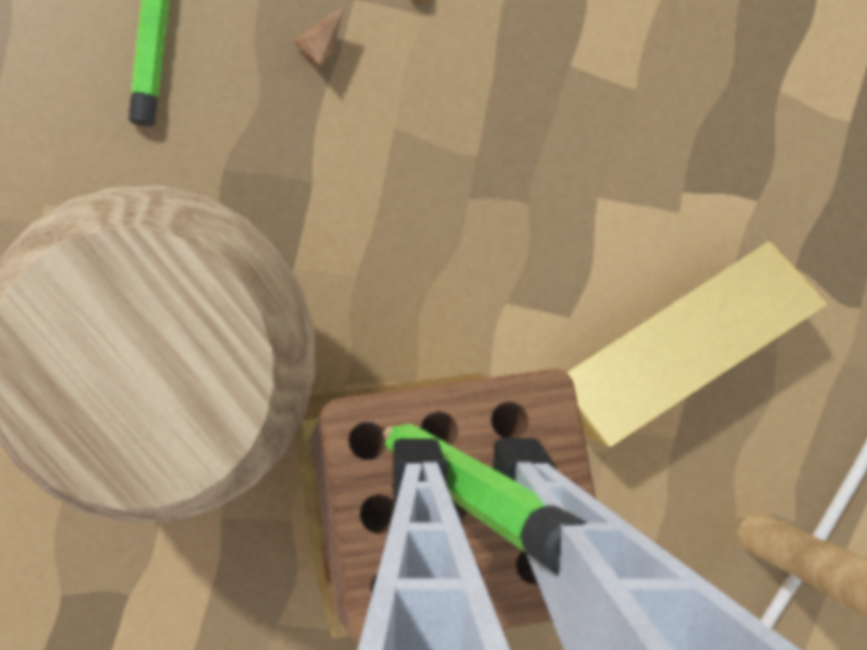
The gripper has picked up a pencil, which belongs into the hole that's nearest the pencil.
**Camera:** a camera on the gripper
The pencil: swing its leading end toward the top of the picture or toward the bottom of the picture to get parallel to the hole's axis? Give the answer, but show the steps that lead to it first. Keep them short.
Leading end at (384, 430)
50 mm back along its center line: (447, 469)
If it were straight, that would be at (413, 404)
The difference has a component of 63.6 px toward the bottom of the picture
At about 4.45 px/mm, that's 63.6 / 4.45 = 14.3 mm
Its back end leans asin(14.3 / 50) = 17° that way, so its leading end points toward the top of the picture
Final answer: Down
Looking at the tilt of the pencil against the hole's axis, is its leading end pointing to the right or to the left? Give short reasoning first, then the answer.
Leading end at (384, 430)
50 mm back along its center line: (447, 469)
If it were straight, that would be at (413, 404)
The difference has a component of 34.6 px to the right
At about 4.42 px/mm, that's 34.6 / 4.42 = 7.8 mm
Its back end leans asin(7.8 / 50) = 9° that way, so its leading end points to the left
Final answer: Left
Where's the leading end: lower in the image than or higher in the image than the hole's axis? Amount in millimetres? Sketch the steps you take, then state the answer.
Leading end at (384, 430), hole at (367, 440)
Gap along the axis ≈ 2.1 mm
Pushed straight in, it lands at (383, 430)
Its miss has a component of 10.2 px toward the top of the picture
Scale that way ≈ 3.55 px/mm
Offset = 10.2 / 3.55 = 2.9 mm
Final answer: Higher, 2.9 mm
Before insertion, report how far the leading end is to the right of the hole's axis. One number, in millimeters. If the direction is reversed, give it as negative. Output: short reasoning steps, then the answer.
Leading end at (384, 430), hole at (367, 440)
Gap along the axis ≈ 2.1 mm
Pushed straight in, it lands at (383, 430)
Its miss has a component of 16.2 px to the right
Scale that way ≈ 3.55 px/mm
Offset = 16.2 / 3.55 = 4.6 mm
Final answer: 4.6
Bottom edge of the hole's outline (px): (367, 460)
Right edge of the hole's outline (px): (387, 441)
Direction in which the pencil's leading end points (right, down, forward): [-0.23, -0.16, 0.96]
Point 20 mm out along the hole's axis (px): (376, 432)
